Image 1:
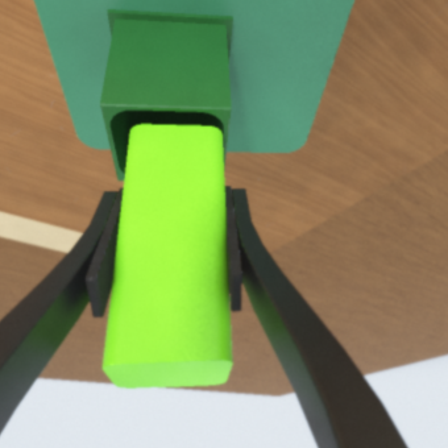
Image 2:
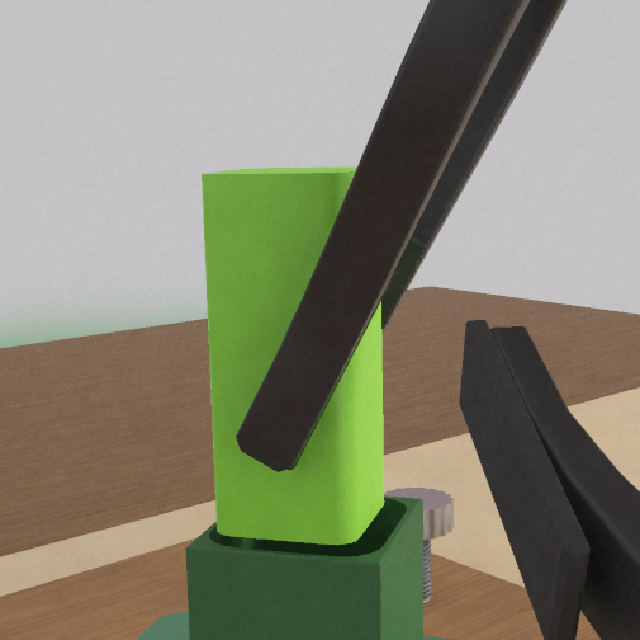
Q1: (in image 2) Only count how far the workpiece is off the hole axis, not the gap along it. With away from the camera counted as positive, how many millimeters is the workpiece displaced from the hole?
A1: -2.1 mm
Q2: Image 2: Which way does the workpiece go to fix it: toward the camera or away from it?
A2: Away from the camera, 2.1 mm.
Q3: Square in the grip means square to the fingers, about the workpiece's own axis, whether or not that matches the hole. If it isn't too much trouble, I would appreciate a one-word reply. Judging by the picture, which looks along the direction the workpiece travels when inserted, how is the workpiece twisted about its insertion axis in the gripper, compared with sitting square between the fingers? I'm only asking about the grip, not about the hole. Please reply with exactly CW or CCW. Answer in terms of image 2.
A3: CW
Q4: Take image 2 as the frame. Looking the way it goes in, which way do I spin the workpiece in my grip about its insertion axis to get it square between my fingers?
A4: Counterclockwise
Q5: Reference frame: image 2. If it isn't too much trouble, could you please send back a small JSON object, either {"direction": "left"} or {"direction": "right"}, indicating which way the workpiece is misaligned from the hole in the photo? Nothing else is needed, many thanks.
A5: {"direction": "left"}
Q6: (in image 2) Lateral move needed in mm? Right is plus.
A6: 1.3 mm
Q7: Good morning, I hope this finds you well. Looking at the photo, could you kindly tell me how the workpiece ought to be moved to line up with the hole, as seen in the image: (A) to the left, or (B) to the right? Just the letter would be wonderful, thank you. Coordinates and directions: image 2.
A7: B
